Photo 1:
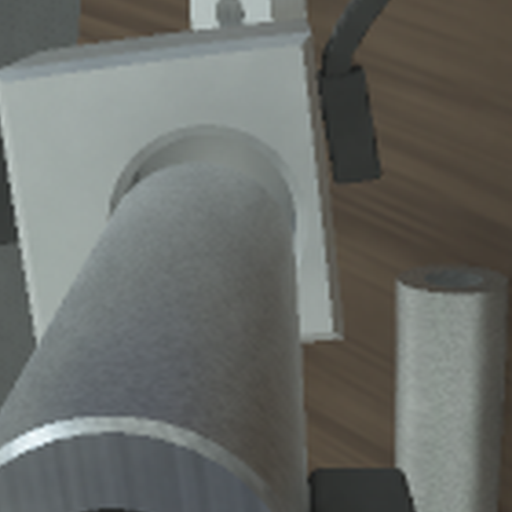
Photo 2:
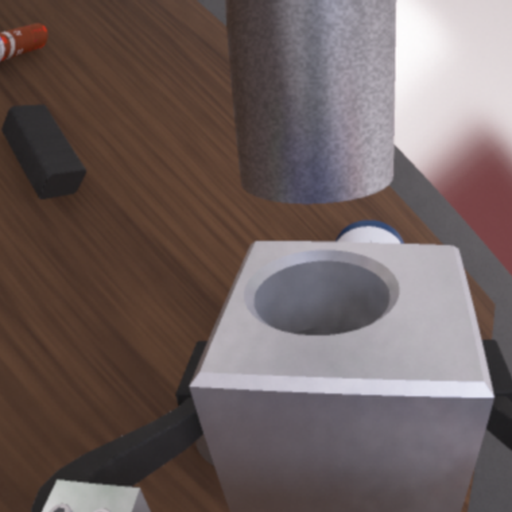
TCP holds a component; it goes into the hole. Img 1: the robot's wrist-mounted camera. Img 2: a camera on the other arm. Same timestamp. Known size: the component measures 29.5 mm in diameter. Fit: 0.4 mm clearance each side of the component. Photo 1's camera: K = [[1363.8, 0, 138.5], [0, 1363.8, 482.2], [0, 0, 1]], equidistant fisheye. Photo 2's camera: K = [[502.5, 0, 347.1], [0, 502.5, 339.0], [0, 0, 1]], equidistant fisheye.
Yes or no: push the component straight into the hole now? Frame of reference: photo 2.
Yes. It's lined up and straight, so guide it straight in.
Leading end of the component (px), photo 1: (199, 256)
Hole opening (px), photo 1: (207, 223)
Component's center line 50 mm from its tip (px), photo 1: (176, 352)
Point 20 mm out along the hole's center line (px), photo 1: (201, 248)
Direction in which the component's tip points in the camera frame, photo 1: [0.10, -0.39, 0.92]
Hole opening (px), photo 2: (321, 287)
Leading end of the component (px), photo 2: (316, 174)
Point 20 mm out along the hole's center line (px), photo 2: (317, 203)
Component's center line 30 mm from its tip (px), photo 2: (311, 20)
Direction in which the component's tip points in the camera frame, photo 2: [0.01, 0.78, 0.62]
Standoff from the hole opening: 26.2 mm
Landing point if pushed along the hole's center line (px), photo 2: (321, 287)
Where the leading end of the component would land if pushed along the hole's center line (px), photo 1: (207, 223)

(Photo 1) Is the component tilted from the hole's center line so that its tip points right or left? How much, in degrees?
0°
